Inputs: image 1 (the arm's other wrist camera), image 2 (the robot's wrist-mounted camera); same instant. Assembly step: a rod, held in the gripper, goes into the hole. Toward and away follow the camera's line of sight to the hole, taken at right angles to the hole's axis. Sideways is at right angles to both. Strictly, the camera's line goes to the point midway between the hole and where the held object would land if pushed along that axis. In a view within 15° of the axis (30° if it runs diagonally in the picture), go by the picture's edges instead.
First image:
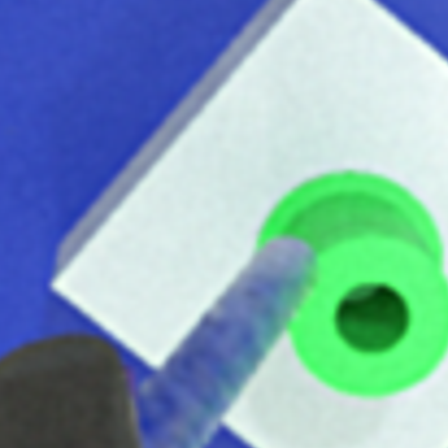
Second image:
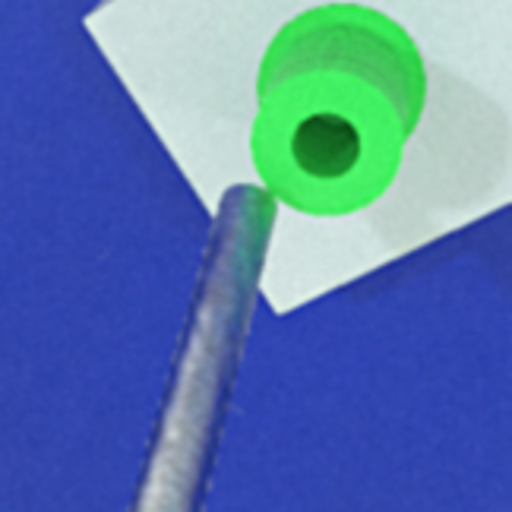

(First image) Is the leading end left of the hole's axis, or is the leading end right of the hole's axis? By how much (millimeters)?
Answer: Left, 6.2 mm
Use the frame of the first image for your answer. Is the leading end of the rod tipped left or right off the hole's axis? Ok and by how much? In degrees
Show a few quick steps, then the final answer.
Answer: Leading end at (286, 269)
30 mm back along its center line: (195, 387)
If it were straight, that would be at (317, 375)
The difference has a component of 120.0 px left
At about 12.38 px/mm, that's 120.0 / 12.38 = 9.7 mm
Its back end leans asin(9.7 / 30) = 19° that way, so its leading end points right
Answer: Right, 19 degrees
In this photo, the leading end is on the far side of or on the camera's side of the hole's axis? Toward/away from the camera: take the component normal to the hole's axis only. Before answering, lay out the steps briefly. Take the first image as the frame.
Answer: The first image: leading end at (286, 269), hole at (372, 318)
The second image: leading end at (249, 205), hole at (325, 146)
Let g be the gap along the axis, d the offset away from the first image's camera, and s the offset to the right in the first image
s ≈ -6.2 mm
In the first image it looks -7.5 mm out along the axis: 0.34 g + 0.94 d + 0.05 s = -7.5
In the second image it looks 8.3 mm out along the axis: 0.36 g - 0.23 d - 0.91 s = 8.3
Solving: g = 2.0 mm, d = -8.4 mm
Answer: Camera's side
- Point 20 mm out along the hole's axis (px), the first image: (402, 390)
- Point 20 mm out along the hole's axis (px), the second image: (306, 220)
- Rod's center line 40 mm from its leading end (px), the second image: (168, 500)
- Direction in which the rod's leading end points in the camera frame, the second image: [0.21, -0.76, 0.62]
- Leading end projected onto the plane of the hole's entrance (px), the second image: (251, 198)
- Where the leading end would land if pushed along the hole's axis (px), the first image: (284, 262)
